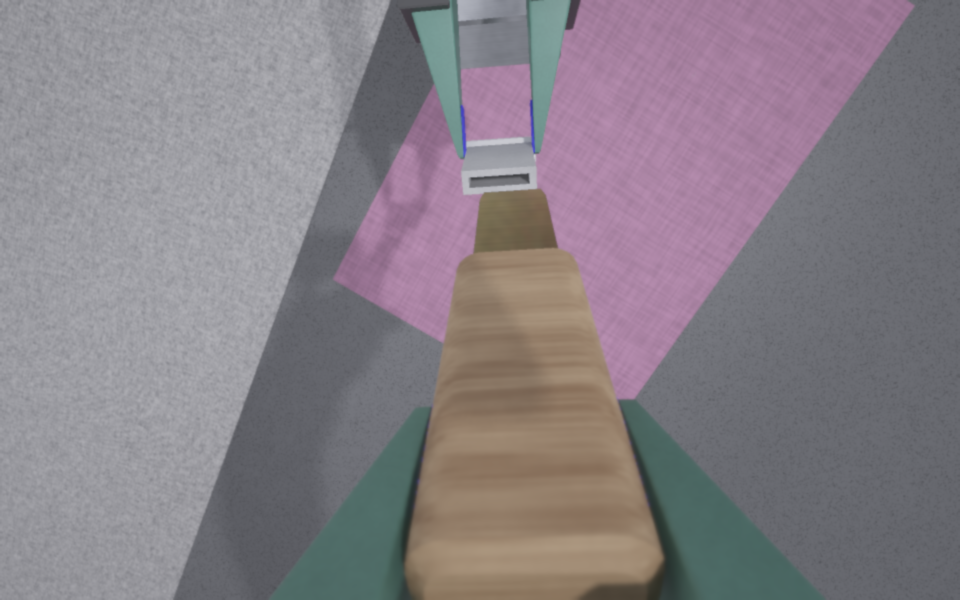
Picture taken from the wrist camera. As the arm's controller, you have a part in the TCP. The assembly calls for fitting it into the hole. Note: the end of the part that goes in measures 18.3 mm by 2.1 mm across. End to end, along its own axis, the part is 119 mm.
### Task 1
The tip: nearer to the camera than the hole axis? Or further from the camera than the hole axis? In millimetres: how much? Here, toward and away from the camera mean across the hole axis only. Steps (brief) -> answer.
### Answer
Tip at (512, 192), hole at (499, 180)
Gap along the axis ≈ 18.1 mm
Pushed straight in, it lands at (511, 174)
Its miss has a component of 5.8 px nearer to the camera
Scale that way ≈ 3.07 px/mm
Offset = 5.8 / 3.07 = 1.9 mm
Answer: Nearer, 1.9 mm
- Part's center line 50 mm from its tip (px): (516, 267)
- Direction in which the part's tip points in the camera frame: [0.04, -0.49, 0.87]
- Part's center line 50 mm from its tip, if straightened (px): (516, 267)
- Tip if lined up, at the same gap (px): (498, 198)
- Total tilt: 0 degrees
